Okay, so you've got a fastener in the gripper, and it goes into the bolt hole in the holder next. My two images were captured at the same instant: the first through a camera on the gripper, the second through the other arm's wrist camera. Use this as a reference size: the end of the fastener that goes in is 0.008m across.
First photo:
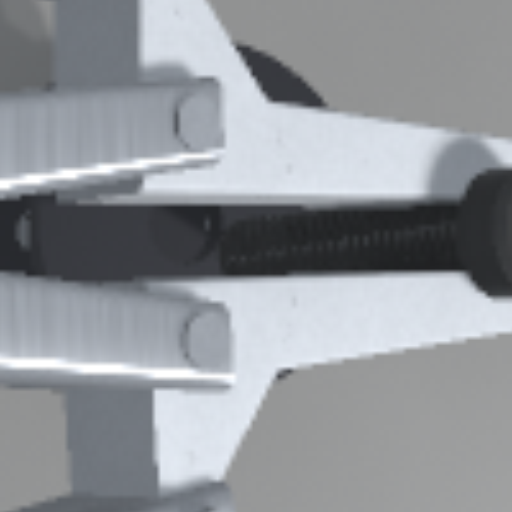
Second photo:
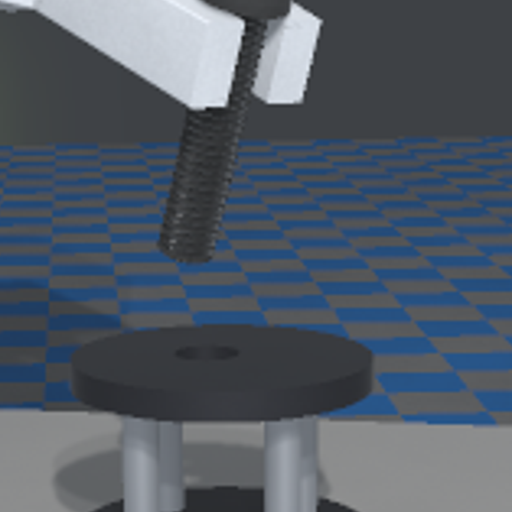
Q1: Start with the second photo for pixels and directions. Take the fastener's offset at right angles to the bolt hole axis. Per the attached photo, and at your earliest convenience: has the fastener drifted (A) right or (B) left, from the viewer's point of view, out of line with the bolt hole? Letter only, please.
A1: B

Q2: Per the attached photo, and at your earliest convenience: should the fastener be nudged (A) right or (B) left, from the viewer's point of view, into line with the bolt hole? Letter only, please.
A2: A

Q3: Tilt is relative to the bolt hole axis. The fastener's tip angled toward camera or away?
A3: away

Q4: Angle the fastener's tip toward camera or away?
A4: toward

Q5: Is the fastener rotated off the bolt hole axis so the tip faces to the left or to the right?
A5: left

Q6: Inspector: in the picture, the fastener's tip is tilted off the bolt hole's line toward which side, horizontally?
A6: Left

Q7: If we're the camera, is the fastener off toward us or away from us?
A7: toward us

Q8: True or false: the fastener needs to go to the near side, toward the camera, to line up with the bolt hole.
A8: False
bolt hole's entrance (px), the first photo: (186, 224)
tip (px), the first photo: (243, 255)
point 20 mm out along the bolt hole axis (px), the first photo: (259, 216)
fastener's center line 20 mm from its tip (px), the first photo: (378, 243)
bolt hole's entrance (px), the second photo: (207, 352)
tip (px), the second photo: (185, 252)
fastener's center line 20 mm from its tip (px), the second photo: (216, 115)
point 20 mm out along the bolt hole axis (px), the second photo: (205, 209)
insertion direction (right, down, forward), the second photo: [0.01, 0.97, 0.23]
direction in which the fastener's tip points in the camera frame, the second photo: [-0.21, 0.87, 0.45]
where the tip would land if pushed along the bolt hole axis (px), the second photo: (186, 357)
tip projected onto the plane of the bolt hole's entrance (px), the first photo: (191, 258)
